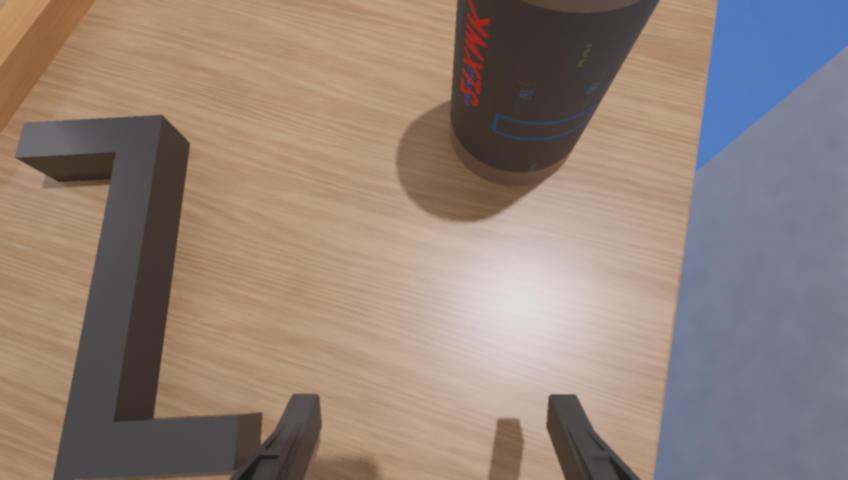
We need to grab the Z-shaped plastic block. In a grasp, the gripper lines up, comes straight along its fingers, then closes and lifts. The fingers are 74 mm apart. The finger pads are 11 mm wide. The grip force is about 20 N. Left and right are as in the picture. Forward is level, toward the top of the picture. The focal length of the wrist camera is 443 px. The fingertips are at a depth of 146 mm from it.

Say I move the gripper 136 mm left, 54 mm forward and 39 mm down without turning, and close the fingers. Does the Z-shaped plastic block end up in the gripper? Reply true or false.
true
